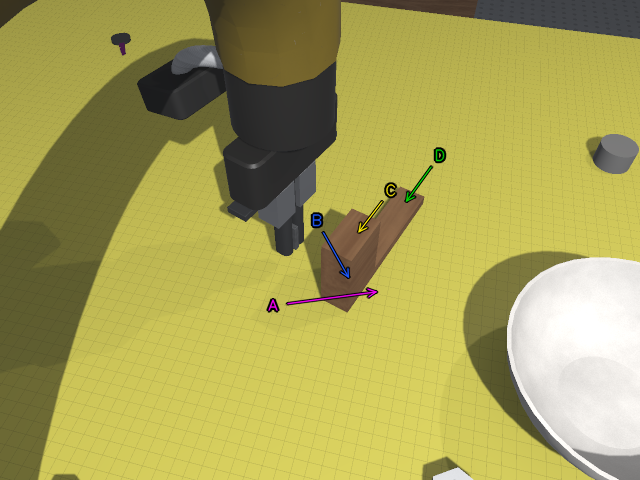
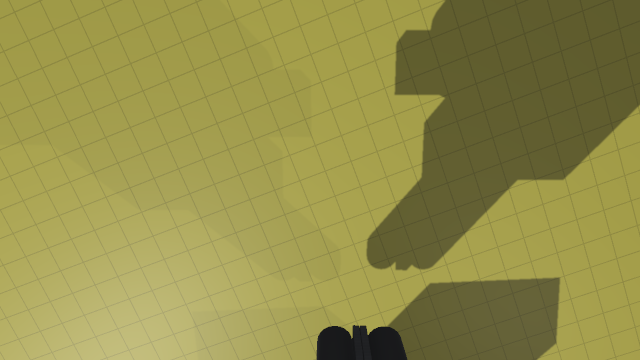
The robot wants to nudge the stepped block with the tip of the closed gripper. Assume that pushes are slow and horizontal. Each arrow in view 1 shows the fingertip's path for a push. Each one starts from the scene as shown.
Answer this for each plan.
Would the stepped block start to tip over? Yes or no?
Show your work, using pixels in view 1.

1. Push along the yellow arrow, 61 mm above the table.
Center of mass: [359, 252]
Path: [382, 201] to [359, 231]
The push is 61 mm up, and the edge of the base is 42 mm past the center of mass.
Tipping takes table friction over about 0.7, and most tables have less.
Answer: No

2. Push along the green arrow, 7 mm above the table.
Center of mass: [359, 252]
Path: [431, 166] to [406, 201]
The push is 7 mm up, and the edge of the base is 42 mm past the center of mass.
Tipping takes table friction over about 6.0, and most tables have less.
Answer: No
